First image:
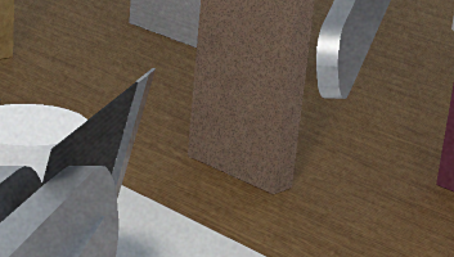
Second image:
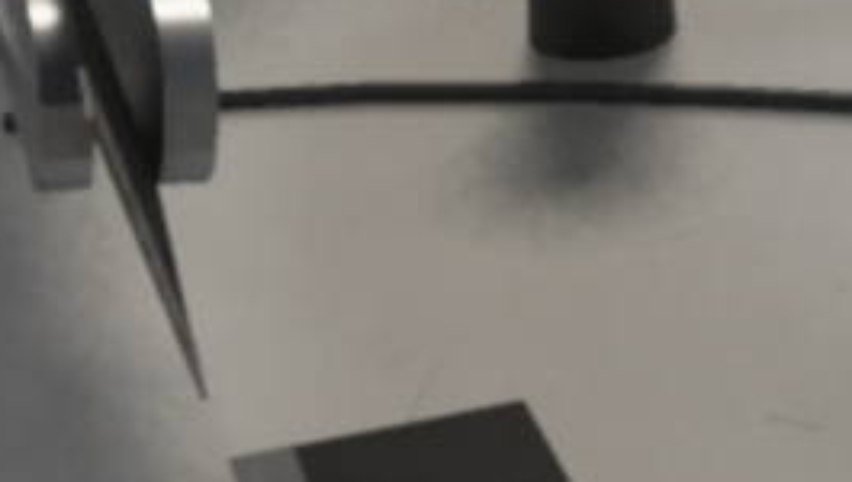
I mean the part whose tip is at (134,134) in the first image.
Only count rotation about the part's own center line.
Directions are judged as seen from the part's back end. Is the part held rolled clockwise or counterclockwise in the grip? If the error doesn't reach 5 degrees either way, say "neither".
clockwise
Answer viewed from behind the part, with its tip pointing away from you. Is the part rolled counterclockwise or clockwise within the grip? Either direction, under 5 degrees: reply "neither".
clockwise
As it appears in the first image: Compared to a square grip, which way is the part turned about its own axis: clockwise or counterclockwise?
clockwise
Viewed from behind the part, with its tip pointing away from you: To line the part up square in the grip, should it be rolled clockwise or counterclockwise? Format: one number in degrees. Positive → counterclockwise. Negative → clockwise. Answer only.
19.9
